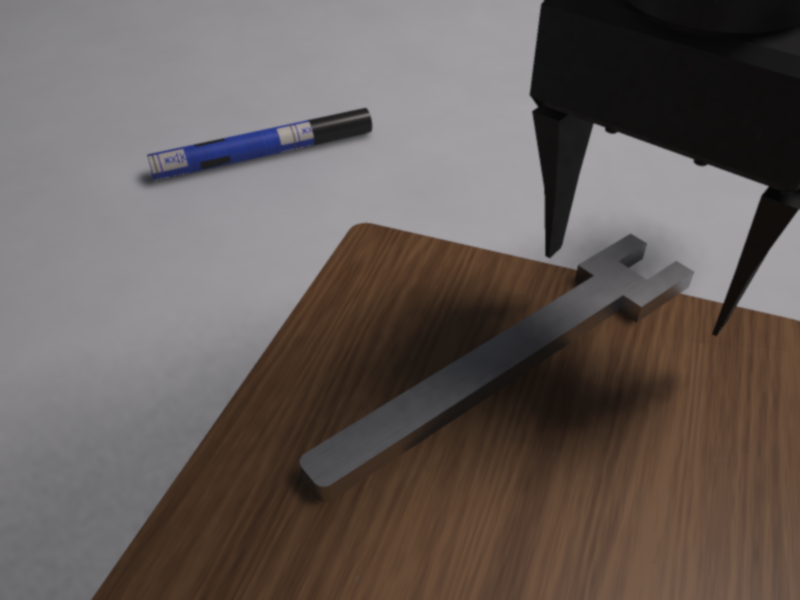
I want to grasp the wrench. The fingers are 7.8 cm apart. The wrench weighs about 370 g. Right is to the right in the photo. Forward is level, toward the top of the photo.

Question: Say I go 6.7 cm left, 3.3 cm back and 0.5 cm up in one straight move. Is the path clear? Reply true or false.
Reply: true
